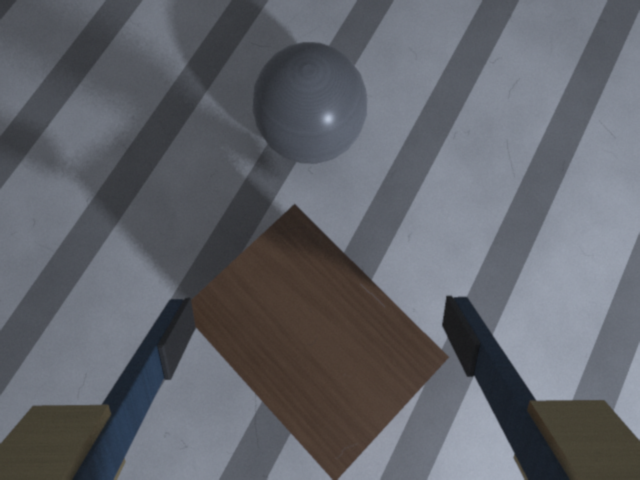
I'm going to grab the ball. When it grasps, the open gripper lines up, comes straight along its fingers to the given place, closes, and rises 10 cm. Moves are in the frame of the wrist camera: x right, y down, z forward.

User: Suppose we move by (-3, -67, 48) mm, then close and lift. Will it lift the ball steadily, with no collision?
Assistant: Yes
